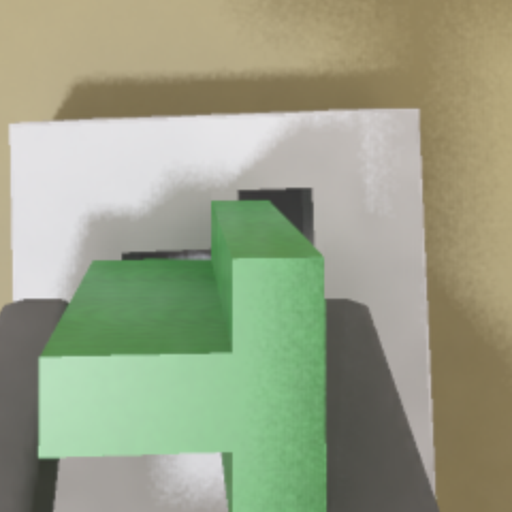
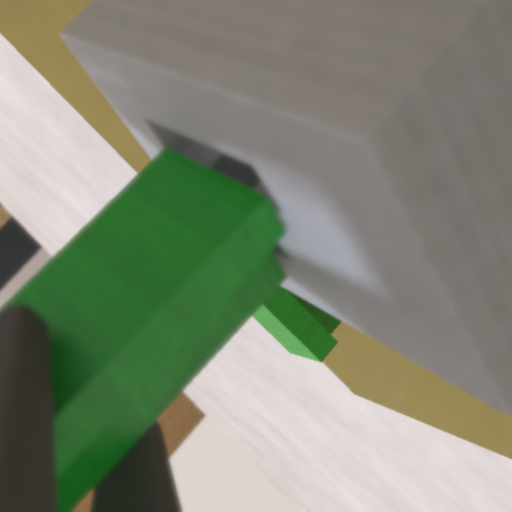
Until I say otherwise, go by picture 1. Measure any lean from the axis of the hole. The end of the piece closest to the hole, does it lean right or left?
It leans left.
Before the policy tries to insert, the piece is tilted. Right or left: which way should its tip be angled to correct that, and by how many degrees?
Right, 2.8 degrees
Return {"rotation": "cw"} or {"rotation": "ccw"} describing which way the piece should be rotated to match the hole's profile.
{"rotation": "ccw"}
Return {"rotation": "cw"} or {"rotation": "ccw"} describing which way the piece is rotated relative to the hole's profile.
{"rotation": "cw"}
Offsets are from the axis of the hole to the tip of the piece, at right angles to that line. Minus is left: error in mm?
-4.5 mm
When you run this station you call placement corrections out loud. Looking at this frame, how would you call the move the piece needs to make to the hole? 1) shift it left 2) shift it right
2
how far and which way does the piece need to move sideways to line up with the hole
4.5 mm right
